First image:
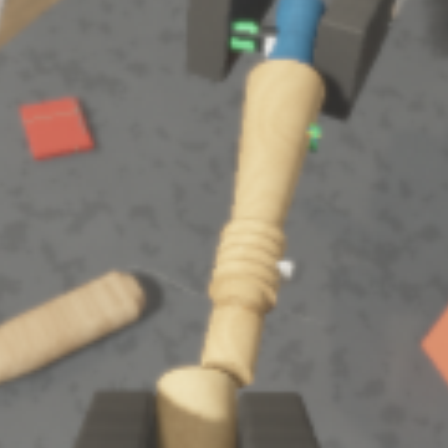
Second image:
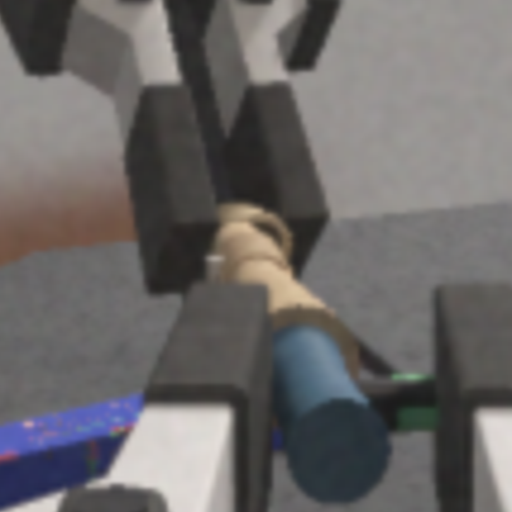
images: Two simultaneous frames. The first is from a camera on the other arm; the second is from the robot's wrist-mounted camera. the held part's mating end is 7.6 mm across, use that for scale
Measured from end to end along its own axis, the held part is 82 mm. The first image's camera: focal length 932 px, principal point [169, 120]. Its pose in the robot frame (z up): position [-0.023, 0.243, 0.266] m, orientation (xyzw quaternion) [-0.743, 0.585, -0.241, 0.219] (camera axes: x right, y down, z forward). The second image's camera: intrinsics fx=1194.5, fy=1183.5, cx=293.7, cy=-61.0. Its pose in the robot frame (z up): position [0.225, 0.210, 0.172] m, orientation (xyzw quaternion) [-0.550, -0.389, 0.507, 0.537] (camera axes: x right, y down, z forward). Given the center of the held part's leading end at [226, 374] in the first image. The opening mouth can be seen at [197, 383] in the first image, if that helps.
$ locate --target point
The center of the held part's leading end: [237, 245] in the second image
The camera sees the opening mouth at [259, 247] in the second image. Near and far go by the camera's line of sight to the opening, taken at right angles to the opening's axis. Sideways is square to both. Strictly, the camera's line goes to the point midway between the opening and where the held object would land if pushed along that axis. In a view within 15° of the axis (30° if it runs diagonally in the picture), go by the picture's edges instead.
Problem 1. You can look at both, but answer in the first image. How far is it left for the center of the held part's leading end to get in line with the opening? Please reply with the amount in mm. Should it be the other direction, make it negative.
4.1
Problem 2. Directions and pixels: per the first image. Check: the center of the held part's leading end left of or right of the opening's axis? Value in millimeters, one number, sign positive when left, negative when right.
-4.1
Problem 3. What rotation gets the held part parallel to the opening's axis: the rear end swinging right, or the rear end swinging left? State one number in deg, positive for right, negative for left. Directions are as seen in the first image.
-11
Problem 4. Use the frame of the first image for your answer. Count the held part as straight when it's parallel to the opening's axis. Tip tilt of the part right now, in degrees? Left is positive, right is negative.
+11°
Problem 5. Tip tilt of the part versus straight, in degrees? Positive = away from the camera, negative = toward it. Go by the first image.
-4°
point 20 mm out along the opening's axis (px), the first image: [197, 261]
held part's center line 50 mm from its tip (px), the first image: [278, 123]
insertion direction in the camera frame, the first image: [-0.02, 0.76, -0.65]
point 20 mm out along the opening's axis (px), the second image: [304, 269]
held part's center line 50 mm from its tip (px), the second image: [285, 342]
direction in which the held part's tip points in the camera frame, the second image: [-0.16, 0.02, 0.99]
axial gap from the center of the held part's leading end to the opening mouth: 1.1 mm
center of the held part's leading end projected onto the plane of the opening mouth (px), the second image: [235, 244]
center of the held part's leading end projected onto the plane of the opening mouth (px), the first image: [226, 381]
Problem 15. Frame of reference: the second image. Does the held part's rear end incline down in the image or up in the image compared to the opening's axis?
down
